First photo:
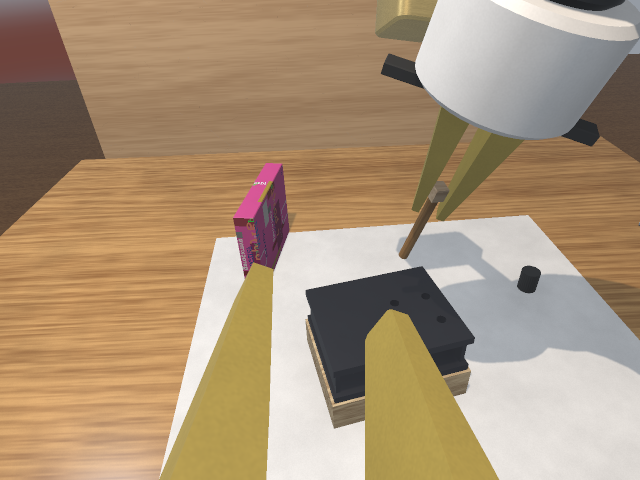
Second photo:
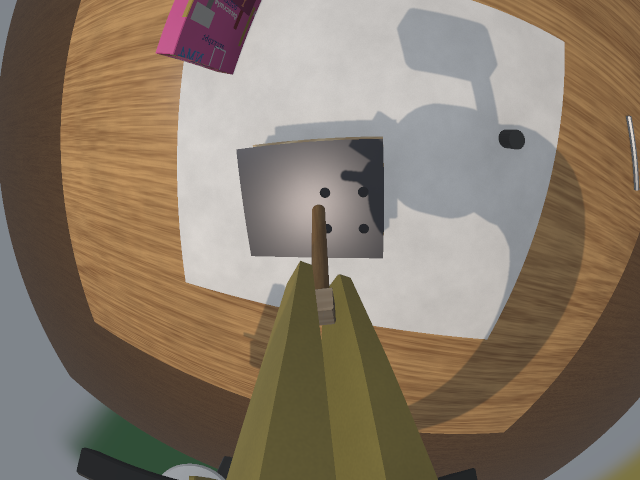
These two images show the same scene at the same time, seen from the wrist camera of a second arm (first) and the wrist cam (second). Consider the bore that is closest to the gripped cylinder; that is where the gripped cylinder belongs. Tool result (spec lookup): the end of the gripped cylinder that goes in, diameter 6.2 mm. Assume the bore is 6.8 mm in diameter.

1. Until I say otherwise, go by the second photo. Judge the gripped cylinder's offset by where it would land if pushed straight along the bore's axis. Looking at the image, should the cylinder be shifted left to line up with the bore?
Yes
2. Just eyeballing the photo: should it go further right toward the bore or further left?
It should go further left.
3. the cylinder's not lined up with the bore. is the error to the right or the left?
to the right
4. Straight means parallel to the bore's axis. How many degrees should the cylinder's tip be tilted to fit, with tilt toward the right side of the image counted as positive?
10°
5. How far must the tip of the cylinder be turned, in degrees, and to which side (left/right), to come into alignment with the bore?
10 degrees, right
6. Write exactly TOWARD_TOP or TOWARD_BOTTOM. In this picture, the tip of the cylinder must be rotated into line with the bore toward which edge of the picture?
TOWARD_BOTTOM
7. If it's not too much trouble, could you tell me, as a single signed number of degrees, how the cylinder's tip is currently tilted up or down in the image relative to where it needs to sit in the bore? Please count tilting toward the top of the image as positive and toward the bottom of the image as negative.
+16°
